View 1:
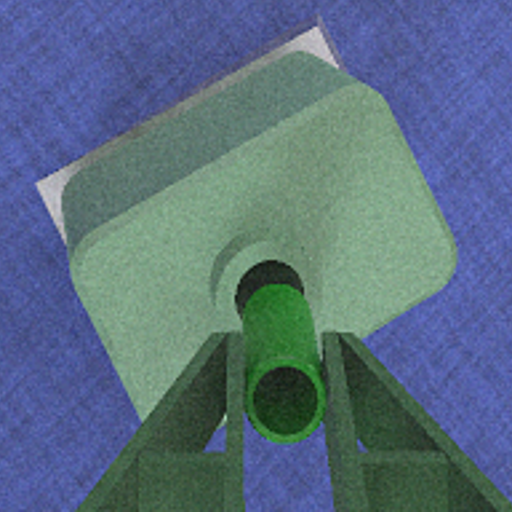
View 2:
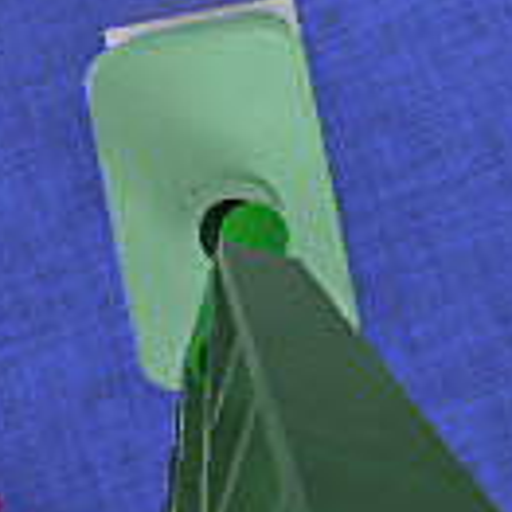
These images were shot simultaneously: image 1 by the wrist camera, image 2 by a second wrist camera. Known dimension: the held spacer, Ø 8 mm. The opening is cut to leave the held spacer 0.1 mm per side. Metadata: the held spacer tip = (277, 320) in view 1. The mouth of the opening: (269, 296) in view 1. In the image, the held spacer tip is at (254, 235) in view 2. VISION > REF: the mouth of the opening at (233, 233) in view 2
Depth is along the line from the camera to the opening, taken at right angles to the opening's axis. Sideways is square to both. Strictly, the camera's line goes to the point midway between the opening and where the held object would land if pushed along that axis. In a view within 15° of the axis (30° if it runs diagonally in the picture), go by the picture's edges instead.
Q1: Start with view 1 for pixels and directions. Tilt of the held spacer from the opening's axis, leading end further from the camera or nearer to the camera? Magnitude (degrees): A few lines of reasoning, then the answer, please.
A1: Leading end at (277, 320)
20 mm back along its center line: (283, 384)
If it were straight, that would be at (321, 393)
The difference has a component of 27.5 px nearer to the camera
At about 9.99 px/mm, that's 27.5 / 9.99 = 2.8 mm
Its back end leans asin(2.8 / 20) = 8° that way, so its leading end points further from the camera
Answer: Further, 8°
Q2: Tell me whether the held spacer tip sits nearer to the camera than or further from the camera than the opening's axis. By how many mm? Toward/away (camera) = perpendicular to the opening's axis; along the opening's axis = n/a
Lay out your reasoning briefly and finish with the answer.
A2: View 1: leading end at (277, 320), opening at (269, 296)
View 2: leading end at (254, 235), opening at (233, 233)
Let g be the gap along the axis, d the offset away from view 1's camera, and s the offset to the right in view 1
s ≈ -0.6 mm
In view 1 it looks 2.5 mm out along the axis: 0.38 g + 0.93 d + 0.01 s = 2.5
In view 2 it looks 0.1 mm out along the axis: 0.29 g - 0.3 d - 0.91 s = 0.1
Solving: g = 0.9 mm, d = 2.3 mm
Answer: Further, 2.3 mm
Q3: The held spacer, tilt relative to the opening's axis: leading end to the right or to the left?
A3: Right
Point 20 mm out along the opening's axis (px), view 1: (311, 365)
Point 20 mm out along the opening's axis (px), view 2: (230, 298)
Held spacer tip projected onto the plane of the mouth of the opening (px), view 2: (254, 233)
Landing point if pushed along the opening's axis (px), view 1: (275, 317)
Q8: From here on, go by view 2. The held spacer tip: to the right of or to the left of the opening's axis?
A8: Right
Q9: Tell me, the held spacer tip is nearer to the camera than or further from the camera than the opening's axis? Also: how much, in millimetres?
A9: Nearer, 0.1 mm
